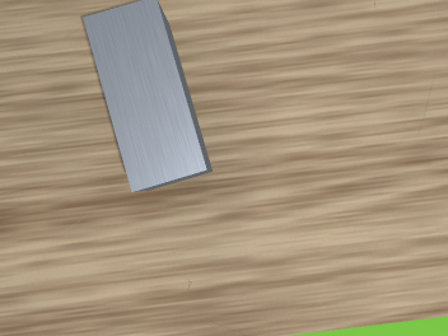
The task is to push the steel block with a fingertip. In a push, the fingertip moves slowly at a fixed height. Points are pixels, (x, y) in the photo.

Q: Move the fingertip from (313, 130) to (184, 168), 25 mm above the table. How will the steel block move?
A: It slides, and turns clockwise by about 25° (seen from above).

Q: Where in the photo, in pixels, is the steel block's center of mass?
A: (152, 100)
